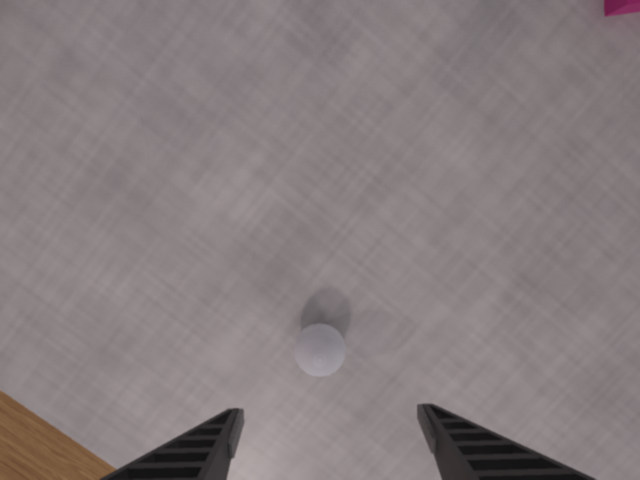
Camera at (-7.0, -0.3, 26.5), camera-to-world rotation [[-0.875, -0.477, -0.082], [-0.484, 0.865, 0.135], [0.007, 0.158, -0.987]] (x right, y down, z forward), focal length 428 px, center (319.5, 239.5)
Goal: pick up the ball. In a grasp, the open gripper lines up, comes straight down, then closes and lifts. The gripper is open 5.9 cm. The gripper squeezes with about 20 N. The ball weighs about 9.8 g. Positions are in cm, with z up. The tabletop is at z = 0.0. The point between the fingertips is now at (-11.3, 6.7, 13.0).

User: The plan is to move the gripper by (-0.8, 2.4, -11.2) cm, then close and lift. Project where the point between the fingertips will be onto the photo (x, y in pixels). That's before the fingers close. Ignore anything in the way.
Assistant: (316, 348)

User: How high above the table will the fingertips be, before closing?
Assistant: 1.8 cm

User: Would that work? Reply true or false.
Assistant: true

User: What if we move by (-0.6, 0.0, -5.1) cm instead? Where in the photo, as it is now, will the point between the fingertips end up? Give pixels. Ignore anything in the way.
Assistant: (337, 356)

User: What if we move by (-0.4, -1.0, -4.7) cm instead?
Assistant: (347, 340)

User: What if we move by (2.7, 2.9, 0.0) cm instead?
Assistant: (222, 447)
